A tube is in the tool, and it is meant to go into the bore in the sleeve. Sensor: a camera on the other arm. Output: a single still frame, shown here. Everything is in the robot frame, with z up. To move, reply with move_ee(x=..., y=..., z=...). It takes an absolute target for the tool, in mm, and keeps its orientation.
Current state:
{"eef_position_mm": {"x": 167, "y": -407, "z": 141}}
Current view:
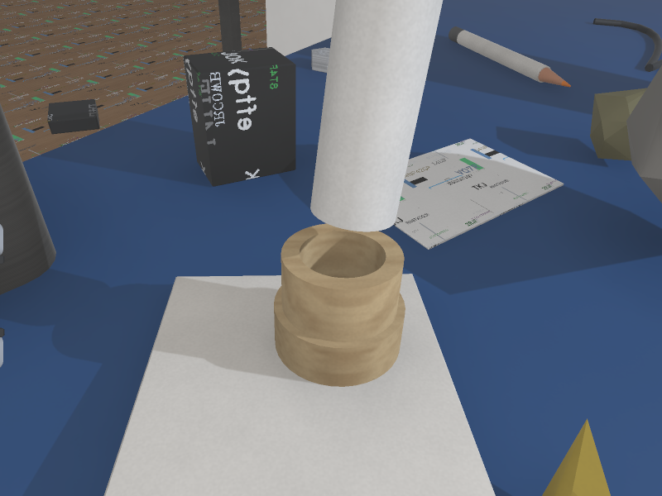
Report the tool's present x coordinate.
167

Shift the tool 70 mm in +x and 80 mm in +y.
move_ee(x=237, y=-327, z=141)
